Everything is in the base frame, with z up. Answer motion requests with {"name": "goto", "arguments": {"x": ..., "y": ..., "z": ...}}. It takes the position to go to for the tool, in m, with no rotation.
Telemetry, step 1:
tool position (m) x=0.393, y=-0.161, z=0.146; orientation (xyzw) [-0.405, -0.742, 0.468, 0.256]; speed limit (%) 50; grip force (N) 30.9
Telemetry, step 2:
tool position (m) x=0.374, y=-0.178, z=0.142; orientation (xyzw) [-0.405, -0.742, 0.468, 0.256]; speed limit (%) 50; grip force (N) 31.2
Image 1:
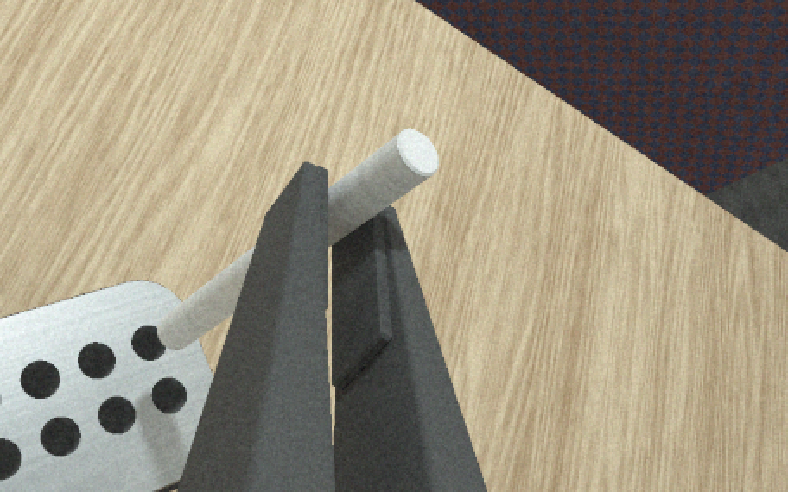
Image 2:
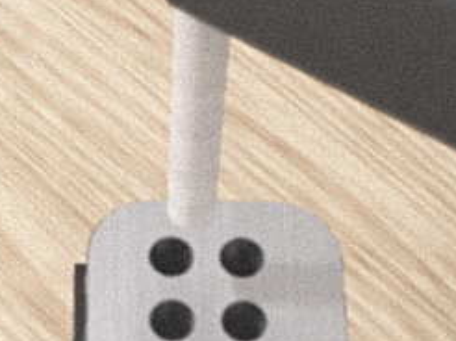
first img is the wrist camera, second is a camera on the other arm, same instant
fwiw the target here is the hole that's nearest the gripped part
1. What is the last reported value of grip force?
31.2 N
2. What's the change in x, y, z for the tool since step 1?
x=-0.019, y=-0.017, z=-0.004
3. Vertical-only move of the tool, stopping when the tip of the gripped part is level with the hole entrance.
{"name": "goto", "arguments": {"x": 0.374, "y": -0.178, "z": 0.124}}
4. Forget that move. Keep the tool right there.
{"name": "goto", "arguments": {"x": 0.374, "y": -0.178, "z": 0.142}}
